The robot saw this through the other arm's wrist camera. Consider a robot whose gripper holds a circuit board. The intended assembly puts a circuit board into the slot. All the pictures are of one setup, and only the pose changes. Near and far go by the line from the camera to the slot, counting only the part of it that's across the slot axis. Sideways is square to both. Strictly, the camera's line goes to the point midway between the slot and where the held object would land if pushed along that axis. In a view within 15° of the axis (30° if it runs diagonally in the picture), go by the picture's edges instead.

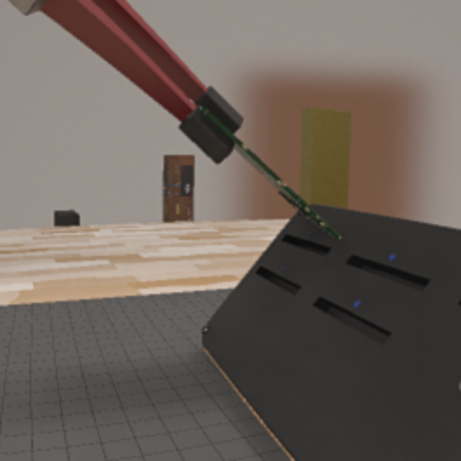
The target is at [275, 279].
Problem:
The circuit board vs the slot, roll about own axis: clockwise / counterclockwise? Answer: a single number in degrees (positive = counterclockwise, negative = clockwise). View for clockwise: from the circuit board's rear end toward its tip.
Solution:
-11

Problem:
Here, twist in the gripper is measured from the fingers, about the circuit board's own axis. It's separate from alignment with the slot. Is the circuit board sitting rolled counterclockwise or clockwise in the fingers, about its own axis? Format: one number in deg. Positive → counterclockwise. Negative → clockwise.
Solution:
25

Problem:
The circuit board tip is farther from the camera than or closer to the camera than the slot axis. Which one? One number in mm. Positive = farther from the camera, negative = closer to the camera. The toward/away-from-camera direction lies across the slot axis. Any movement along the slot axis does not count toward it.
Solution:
-0.9

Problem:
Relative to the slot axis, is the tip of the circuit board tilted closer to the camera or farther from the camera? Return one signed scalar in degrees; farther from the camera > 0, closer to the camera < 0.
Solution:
-2
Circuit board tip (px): [322, 226]

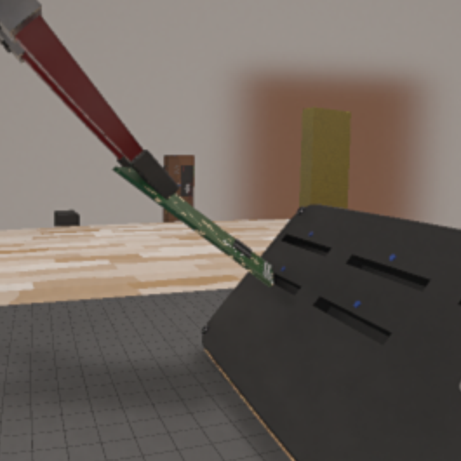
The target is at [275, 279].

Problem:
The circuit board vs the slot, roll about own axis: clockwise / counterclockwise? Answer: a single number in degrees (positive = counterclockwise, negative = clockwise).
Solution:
-12

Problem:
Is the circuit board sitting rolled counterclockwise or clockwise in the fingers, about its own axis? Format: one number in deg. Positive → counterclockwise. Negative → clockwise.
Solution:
-11

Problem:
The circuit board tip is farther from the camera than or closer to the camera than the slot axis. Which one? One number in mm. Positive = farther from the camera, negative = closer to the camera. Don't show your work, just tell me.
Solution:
-8.9

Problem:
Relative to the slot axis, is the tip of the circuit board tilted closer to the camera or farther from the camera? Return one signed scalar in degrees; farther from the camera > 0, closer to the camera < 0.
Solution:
-18
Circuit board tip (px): [271, 275]

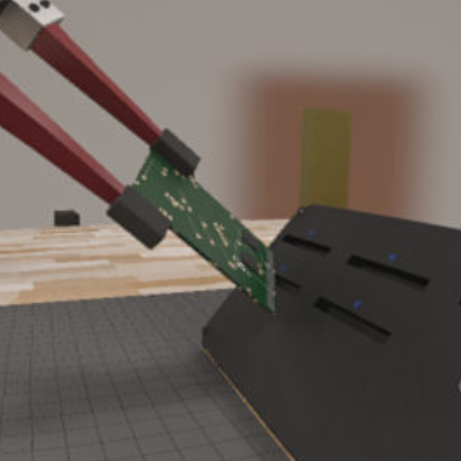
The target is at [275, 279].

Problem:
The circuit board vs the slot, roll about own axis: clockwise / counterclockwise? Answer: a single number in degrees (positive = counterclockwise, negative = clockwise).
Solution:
-32

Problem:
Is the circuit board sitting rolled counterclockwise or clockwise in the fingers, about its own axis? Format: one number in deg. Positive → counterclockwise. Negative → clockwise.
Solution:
6

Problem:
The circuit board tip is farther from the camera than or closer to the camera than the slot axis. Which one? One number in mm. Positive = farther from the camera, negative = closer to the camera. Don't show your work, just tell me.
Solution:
-3.2

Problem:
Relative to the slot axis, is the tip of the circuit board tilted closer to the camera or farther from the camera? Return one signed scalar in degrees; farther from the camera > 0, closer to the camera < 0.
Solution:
2
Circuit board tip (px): [272, 281]

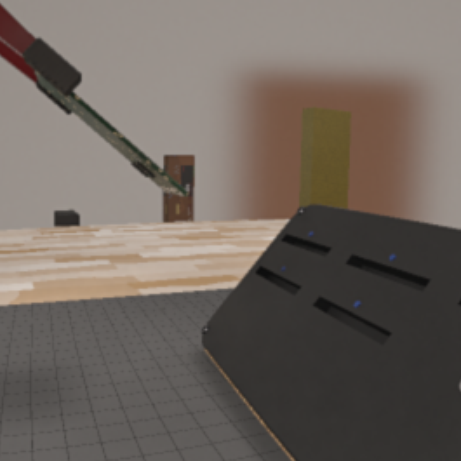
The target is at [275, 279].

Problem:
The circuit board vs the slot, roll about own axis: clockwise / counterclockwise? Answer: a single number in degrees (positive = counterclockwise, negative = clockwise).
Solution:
0

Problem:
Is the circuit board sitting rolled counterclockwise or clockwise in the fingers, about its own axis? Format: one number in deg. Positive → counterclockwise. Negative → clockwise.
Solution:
0

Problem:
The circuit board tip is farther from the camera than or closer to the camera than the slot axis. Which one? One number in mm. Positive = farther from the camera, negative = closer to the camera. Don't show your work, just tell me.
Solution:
0.0

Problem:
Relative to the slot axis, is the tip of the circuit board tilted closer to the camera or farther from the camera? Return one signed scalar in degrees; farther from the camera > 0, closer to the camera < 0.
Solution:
0
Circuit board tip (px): [176, 192]

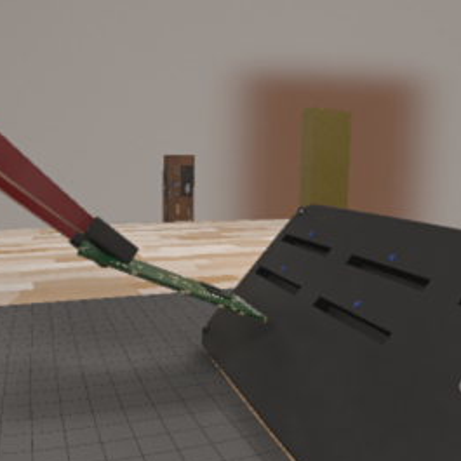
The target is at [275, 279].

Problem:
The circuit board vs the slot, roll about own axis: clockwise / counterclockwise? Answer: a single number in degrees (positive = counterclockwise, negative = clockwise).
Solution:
1

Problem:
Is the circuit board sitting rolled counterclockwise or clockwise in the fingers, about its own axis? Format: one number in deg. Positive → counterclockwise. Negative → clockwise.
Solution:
-13

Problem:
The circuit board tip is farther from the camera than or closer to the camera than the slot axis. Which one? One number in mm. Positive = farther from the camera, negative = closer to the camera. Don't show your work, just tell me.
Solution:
-7.5

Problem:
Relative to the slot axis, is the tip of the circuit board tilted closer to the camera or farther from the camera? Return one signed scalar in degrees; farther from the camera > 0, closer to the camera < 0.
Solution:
-4
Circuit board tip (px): [250, 307]

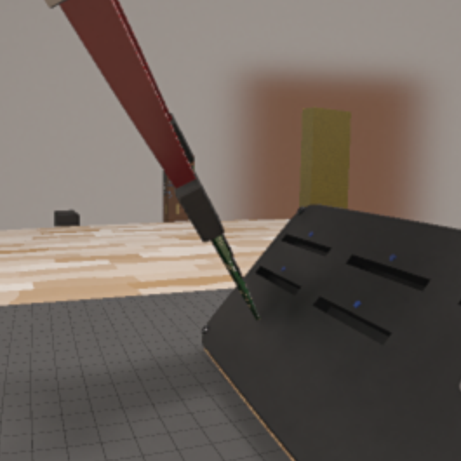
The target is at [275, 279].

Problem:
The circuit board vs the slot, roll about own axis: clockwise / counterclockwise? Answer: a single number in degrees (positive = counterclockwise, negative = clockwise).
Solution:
-18

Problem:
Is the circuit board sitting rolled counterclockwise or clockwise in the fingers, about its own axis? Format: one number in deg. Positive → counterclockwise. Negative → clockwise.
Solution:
0

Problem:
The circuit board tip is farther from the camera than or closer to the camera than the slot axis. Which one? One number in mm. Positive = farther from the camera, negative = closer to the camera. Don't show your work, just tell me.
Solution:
5.4

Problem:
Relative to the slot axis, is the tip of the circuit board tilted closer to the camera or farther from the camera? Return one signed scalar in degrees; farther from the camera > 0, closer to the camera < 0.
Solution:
21
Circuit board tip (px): [244, 287]

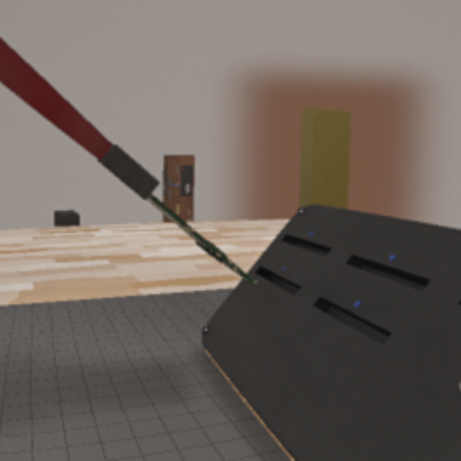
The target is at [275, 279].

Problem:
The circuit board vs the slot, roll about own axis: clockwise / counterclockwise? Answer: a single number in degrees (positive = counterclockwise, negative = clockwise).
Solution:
-1

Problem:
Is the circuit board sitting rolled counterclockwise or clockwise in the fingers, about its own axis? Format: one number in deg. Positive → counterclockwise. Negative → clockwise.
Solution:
1

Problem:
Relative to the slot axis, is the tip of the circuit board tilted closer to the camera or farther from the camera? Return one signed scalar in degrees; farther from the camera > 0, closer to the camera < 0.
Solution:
-4
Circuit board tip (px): [240, 274]

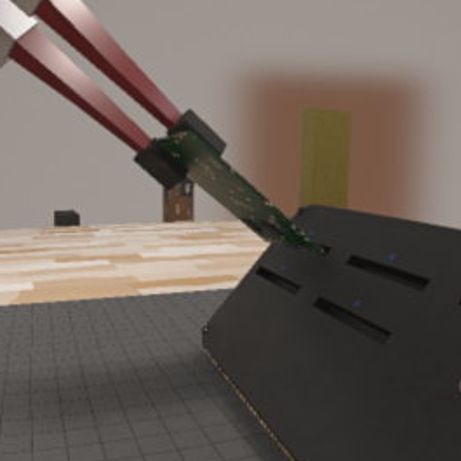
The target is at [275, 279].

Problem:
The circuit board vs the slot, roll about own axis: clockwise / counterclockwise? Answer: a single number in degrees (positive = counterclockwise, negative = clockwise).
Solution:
7

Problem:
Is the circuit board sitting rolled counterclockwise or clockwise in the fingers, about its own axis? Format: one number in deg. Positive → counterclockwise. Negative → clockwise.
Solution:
-29

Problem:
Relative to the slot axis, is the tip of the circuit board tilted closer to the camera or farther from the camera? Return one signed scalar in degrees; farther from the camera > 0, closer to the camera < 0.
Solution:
8
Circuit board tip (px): [292, 246]
